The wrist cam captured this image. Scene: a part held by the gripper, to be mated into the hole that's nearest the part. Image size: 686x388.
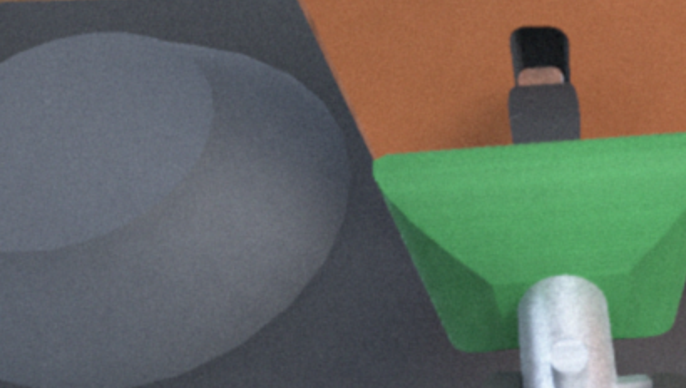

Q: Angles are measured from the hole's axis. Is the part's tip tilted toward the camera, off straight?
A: No.
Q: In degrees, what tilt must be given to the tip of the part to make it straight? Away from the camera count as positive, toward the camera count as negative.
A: -3°
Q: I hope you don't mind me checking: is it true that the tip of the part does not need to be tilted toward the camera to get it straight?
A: No
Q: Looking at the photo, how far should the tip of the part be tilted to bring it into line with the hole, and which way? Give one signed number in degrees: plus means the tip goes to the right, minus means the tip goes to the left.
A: 6°
